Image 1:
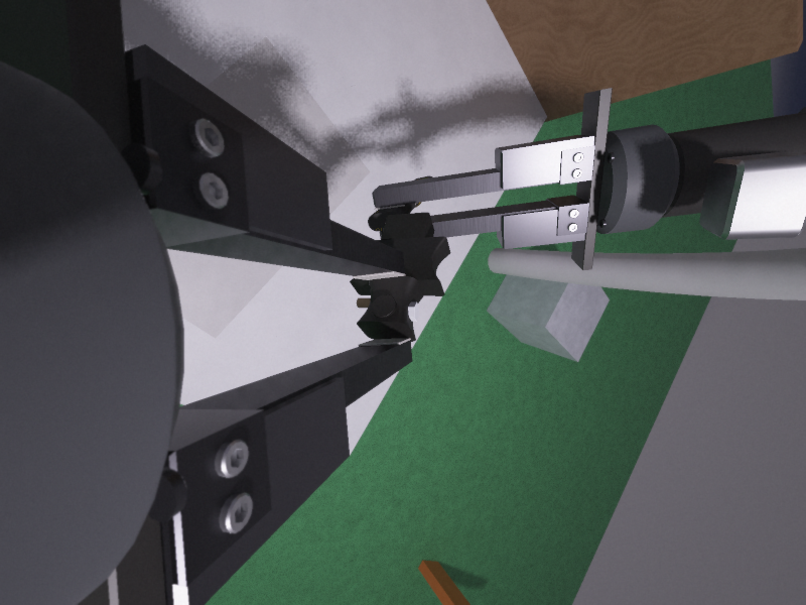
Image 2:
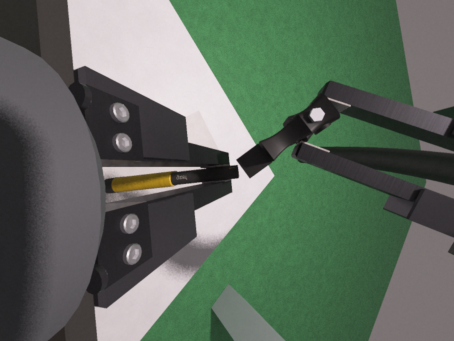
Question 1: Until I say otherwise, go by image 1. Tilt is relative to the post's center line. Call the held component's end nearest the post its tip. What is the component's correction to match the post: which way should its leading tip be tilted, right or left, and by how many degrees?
Right, 3 degrees

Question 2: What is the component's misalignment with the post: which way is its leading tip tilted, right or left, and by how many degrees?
Left, 3 degrees

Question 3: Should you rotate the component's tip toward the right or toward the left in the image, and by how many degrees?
Toward the right, 3°

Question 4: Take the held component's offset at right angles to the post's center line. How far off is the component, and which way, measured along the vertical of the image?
2.1 mm toward the top

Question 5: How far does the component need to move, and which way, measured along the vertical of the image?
2.1 mm toward the bottom

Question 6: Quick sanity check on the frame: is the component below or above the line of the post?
Above

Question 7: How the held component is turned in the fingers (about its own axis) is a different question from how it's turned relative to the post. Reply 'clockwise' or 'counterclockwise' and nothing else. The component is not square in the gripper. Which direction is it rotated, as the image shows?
clockwise

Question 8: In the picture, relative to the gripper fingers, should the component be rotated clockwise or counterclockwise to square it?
It should be rotated counterclockwise.

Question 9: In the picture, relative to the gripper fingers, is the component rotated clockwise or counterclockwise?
It's rotated clockwise.

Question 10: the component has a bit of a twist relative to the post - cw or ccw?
cw

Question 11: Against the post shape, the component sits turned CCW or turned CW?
CW

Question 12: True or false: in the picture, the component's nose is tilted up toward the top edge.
True

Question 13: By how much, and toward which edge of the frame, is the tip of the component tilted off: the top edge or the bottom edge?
30° toward the top edge

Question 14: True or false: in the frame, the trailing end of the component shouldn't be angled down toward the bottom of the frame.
True

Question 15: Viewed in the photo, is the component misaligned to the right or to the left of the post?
Right
